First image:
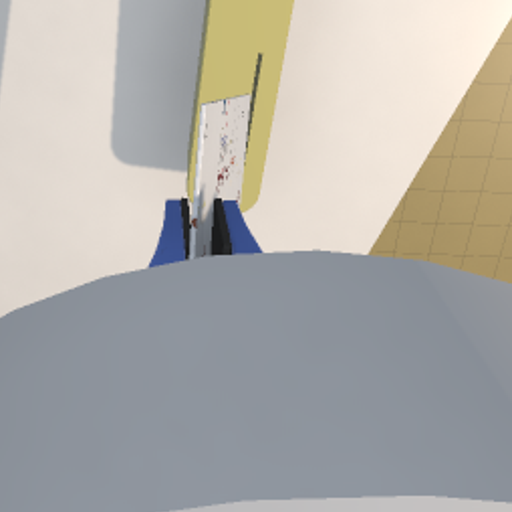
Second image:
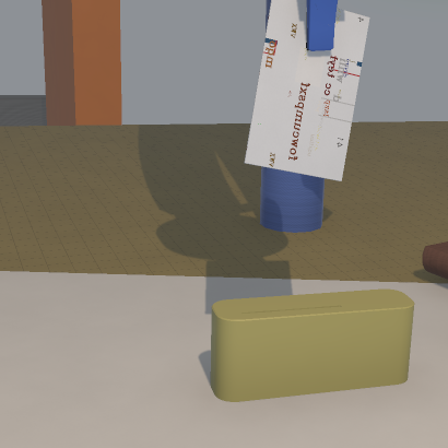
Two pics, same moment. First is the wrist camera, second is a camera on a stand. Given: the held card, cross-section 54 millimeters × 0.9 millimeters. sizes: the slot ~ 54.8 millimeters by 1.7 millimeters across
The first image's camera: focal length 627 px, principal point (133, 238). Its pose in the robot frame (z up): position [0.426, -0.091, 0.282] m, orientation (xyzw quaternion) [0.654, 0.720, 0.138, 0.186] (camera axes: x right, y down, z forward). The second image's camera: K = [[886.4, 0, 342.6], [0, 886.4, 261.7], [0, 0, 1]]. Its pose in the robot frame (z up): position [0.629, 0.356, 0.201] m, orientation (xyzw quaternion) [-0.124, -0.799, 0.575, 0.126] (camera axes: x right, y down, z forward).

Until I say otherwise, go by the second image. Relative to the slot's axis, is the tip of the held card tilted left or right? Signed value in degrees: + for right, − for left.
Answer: -7
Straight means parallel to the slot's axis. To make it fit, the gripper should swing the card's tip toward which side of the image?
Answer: Right
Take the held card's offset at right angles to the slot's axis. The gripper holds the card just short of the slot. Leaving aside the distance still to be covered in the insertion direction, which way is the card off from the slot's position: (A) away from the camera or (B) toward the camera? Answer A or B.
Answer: A
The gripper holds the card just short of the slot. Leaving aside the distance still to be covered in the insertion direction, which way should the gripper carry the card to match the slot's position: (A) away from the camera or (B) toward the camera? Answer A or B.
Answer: B
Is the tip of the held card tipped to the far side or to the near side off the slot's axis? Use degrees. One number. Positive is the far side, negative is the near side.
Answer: -14
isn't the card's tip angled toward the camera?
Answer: yes
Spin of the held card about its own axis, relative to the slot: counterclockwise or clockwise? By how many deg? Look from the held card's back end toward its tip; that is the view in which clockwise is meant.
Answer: Counterclockwise, 3 degrees
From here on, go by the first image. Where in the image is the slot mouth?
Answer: (249, 123)
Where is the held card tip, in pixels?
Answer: (240, 186)
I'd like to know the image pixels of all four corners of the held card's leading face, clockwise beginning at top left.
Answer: (247, 98), (250, 99), (234, 268), (231, 268)
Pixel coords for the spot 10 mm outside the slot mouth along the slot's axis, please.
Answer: (251, 130)
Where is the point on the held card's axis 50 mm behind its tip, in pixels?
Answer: (218, 221)
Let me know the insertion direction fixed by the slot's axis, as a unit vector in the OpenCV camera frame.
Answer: [0.09, -0.44, 0.89]
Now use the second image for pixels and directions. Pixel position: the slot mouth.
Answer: (292, 309)
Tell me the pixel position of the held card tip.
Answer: (294, 172)
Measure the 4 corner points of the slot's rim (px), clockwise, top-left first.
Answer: (242, 312), (339, 305), (340, 306), (243, 313)
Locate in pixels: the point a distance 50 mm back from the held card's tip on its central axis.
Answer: (310, 75)
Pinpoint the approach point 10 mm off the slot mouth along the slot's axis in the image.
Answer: (293, 291)
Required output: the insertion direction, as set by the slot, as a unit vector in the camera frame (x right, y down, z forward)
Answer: [-0.06, 0.95, 0.31]
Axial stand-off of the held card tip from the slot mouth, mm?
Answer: 71.8 mm
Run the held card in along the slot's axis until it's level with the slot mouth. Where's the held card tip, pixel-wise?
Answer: (288, 304)
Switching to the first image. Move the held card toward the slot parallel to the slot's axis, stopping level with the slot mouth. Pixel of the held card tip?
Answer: (228, 120)
